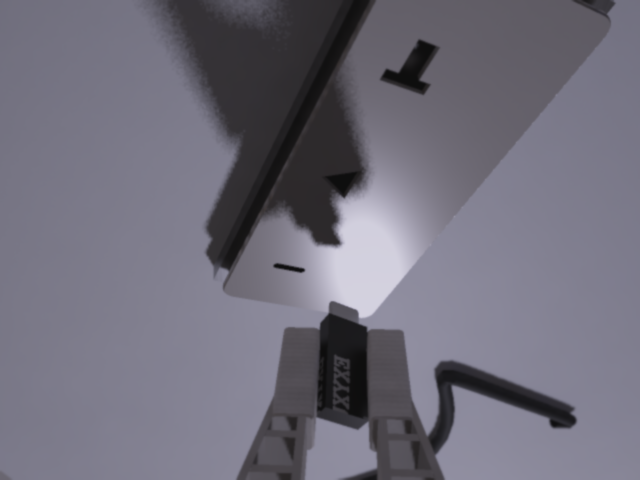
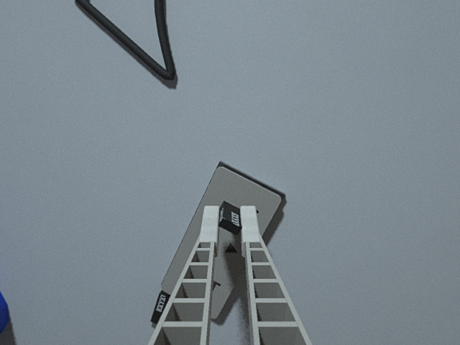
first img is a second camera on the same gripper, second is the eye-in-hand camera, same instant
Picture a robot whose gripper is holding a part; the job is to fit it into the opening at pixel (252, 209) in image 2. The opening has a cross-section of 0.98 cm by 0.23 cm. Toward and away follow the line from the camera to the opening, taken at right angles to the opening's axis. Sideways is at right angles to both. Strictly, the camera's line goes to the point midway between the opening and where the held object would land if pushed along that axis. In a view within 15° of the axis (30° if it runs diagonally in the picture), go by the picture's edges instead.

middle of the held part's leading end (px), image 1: (343,307)
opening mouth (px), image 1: (289,268)
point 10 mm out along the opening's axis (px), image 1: (292,296)
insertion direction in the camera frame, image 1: [-0.12, -0.74, 0.66]
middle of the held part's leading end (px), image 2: (230,204)
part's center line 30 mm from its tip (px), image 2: (230,223)
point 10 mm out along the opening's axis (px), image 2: (251,213)
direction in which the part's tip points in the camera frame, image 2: [0.00, -0.22, 0.98]
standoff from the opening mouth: 11.5 mm
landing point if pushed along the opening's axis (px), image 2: (232,200)
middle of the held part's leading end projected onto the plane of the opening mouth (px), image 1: (338,275)

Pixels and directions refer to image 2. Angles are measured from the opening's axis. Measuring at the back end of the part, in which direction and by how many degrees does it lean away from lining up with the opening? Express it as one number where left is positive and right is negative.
-10°

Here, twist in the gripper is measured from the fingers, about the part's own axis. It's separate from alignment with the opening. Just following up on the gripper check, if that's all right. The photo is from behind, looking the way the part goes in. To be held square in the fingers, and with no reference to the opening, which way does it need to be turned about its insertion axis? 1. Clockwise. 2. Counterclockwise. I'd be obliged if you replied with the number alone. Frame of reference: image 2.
2

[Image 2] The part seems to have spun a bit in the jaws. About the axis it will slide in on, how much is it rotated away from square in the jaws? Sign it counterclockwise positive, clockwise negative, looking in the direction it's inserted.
-29°

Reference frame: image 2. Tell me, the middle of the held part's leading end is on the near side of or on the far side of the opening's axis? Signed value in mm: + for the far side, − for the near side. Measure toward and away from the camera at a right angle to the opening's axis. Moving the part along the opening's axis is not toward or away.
-0.5

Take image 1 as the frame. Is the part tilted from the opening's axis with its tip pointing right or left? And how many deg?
right, 9 degrees

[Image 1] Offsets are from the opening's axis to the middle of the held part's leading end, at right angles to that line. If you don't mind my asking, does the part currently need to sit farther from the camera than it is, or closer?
closer

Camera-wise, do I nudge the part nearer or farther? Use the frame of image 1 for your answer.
nearer
